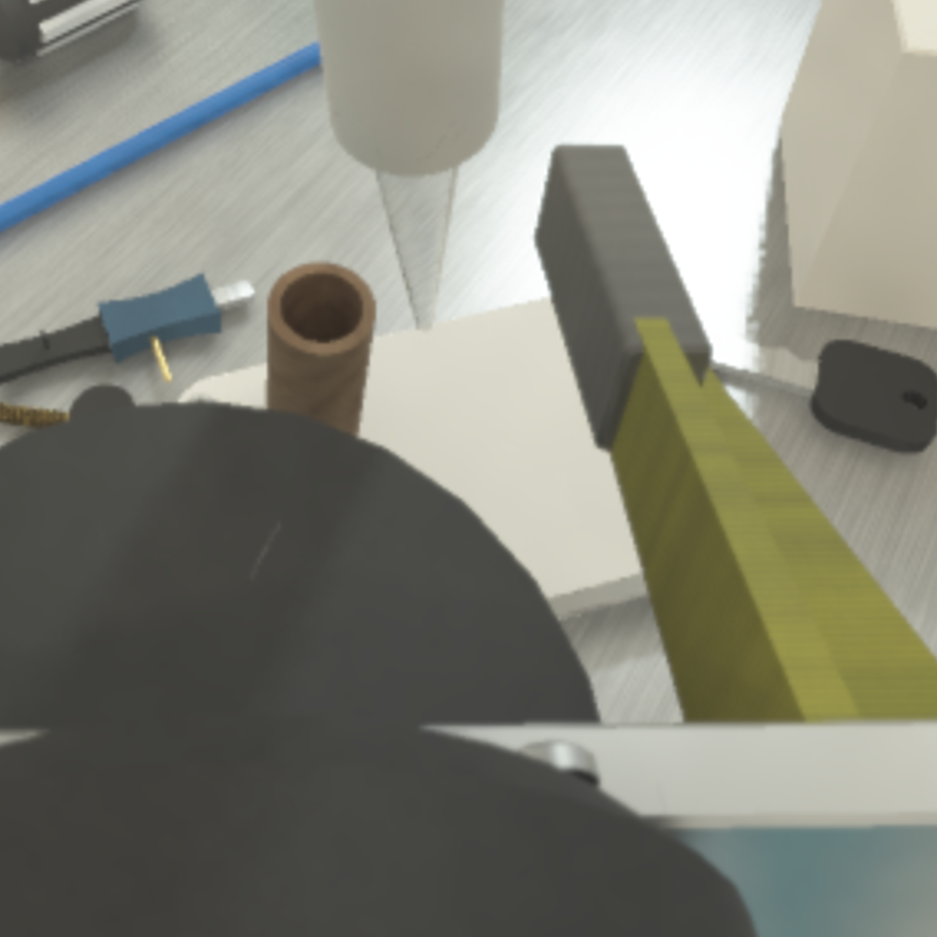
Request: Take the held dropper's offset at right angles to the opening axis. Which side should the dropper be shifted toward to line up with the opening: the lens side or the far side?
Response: the far side

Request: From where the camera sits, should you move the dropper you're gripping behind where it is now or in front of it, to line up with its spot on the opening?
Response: Behind

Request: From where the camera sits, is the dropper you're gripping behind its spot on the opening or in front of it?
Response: In front

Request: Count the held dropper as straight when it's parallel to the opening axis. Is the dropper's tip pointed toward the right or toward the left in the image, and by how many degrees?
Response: Toward the right, 7°

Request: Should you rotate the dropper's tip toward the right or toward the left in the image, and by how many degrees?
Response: Toward the left, 7°

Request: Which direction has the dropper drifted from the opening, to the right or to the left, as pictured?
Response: It has drifted to the right.

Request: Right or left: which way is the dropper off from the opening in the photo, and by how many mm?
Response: Right, 13 mm

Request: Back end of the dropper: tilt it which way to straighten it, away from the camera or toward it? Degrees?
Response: Away from the camera, 5°

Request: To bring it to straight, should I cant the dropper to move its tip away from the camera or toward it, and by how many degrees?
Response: Tip toward the camera, 5°
